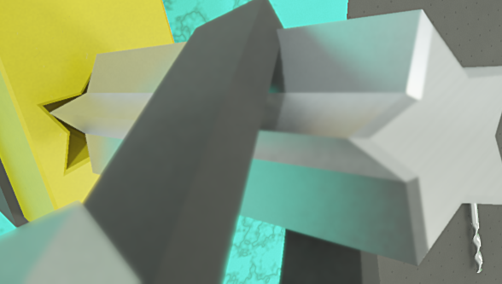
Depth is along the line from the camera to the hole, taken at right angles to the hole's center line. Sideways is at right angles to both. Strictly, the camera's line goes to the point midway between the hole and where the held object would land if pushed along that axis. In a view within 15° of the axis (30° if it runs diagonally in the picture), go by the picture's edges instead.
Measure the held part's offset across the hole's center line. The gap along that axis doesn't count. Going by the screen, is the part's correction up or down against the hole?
The correction is down on the screen.
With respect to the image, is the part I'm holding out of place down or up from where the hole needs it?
up
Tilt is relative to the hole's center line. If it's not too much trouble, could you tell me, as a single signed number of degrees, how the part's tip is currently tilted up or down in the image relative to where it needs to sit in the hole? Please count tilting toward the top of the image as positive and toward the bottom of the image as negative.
-6°
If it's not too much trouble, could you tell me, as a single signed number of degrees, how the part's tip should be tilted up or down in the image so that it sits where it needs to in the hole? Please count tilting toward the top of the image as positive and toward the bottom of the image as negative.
+6°
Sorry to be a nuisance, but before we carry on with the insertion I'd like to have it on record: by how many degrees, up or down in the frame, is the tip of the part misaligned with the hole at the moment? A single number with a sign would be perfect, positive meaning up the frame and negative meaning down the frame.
-6°
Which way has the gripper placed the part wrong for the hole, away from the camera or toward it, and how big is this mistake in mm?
Toward the camera, 2.9 mm.
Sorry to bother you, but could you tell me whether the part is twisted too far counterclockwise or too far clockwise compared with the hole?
Counterclockwise
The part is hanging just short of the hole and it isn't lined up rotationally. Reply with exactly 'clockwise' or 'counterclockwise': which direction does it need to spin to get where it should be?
clockwise
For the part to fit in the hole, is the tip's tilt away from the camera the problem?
Yes
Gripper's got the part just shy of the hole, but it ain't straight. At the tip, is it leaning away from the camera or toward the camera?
Away
